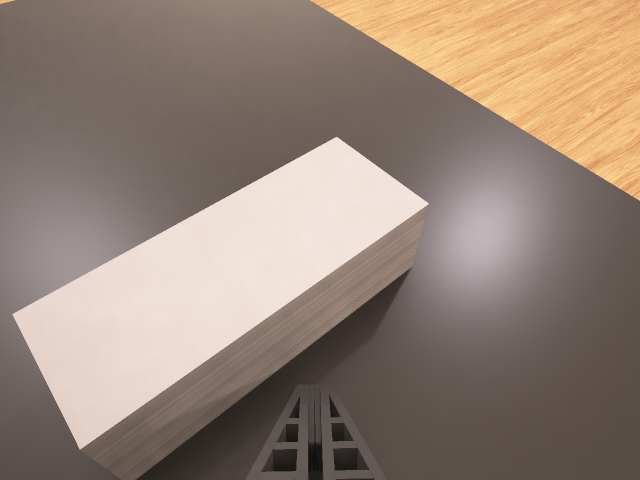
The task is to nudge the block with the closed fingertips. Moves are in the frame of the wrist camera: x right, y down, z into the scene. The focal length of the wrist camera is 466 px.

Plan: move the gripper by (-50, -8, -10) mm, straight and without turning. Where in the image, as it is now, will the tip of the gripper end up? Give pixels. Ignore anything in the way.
(164, 383)

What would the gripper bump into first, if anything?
The block

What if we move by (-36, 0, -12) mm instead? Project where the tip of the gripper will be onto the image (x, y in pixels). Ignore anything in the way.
(205, 408)

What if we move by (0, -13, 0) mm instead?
(314, 359)

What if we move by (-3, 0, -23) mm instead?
(303, 421)
